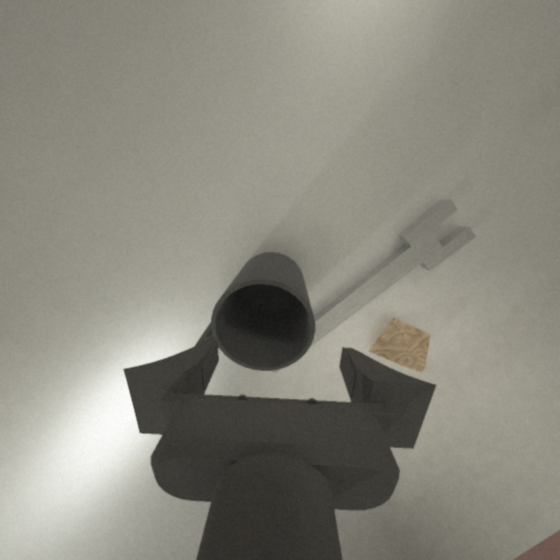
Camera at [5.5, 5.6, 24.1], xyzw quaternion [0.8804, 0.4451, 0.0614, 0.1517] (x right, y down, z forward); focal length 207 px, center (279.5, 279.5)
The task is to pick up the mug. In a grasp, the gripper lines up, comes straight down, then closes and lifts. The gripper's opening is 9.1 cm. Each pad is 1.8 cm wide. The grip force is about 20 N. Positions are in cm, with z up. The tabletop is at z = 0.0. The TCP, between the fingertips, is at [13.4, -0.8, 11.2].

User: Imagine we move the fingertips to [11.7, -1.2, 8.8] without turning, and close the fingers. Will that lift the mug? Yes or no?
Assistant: Yes

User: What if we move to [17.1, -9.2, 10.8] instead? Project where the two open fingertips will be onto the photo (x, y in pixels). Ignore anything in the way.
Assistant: [177, 421] and [278, 426]

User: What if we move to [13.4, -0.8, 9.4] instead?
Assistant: [225, 336] and [334, 341]

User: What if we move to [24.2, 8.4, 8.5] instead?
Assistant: [382, 364] and [483, 369]

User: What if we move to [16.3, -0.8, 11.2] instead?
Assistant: [243, 375] and [359, 381]

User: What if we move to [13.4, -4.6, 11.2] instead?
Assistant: [182, 374] and [298, 380]

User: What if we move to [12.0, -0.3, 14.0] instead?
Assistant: [194, 361] and [346, 368]

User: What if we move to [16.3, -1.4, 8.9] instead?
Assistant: [242, 359] and [344, 364]

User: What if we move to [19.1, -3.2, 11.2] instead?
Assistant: [242, 411] and [350, 417]
